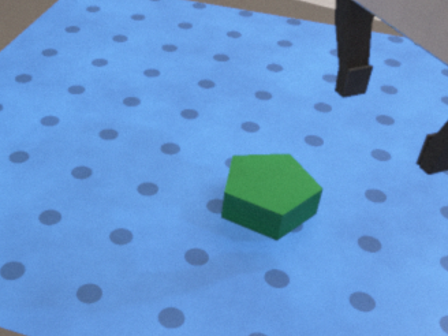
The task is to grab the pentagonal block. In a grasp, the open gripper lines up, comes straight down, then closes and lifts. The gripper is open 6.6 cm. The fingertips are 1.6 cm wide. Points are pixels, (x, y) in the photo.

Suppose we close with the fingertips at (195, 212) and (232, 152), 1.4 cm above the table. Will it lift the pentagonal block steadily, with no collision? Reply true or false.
false
